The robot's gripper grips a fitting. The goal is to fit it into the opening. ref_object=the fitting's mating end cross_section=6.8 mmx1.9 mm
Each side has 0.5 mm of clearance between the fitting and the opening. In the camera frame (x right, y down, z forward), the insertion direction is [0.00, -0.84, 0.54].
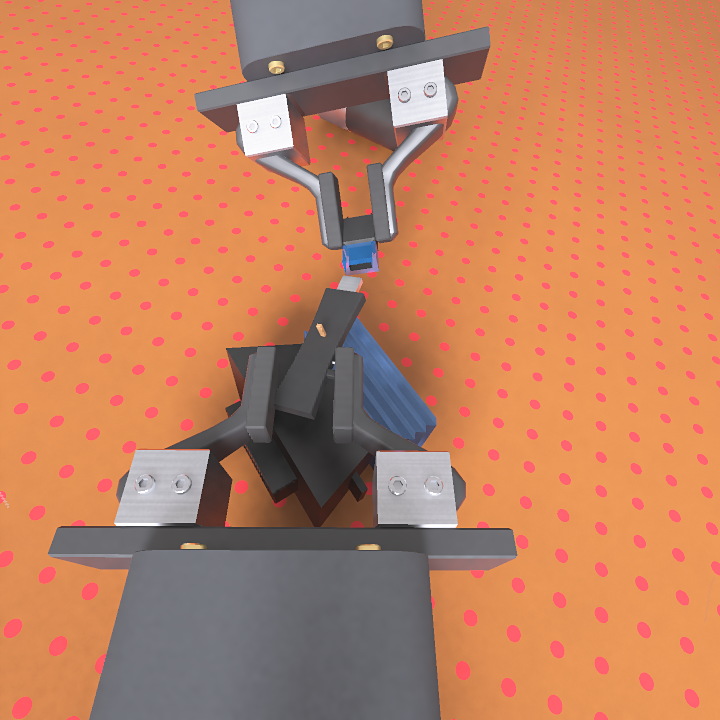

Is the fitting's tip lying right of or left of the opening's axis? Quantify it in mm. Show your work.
Leading end at [353, 278], opening at [360, 266]
Gap along the axis ≈ 7.8 mm
Pushed straight in, it lands at [353, 261]
Its miss has a component of 7.3 px left
Scale that way ≈ 2.91 px/mm
Offset = 7.3 / 2.91 = 2.5 mm
Answer: left, 2.5 mm
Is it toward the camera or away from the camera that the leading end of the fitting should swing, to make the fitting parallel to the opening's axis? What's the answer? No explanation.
away
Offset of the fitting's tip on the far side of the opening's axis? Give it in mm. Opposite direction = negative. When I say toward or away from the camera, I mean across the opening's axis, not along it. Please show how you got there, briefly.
Leading end at [353, 278], opening at [360, 266]
Gap along the axis ≈ 7.8 mm
Pushed straight in, it lands at [353, 261]
Its miss has a component of 4.8 px toward the camera
Scale that way ≈ 2.12 px/mm
Offset = 4.8 / 2.12 = 2.3 mm
Answer: -2.3
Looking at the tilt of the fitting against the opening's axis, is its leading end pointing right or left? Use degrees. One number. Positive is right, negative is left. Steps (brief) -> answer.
Leading end at [353, 278]
30 mm back along its center line: [318, 353]
If it were straight, that would be at [352, 354]
The difference has a component of 34.3 px left
At about 3.37 px/mm, that's 34.3 / 3.37 = 10.2 mm
Its rear end leans asin(10.2 / 30) = 20° that way, so its leading end points right
Answer: 20
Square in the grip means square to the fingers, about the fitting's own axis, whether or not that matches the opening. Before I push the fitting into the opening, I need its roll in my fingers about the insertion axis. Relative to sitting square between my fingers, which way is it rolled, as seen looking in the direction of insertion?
Counterclockwise
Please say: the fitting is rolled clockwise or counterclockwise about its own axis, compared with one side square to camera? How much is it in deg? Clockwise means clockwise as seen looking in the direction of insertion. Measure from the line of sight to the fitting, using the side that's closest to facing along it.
counterclockwise, 29°
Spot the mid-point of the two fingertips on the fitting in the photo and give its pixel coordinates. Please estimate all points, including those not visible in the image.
[307, 356]
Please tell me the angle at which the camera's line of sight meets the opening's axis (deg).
45°
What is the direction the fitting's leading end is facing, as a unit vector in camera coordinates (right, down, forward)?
[0.34, -0.83, 0.44]
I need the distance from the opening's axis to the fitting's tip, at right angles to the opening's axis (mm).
3.4 mm
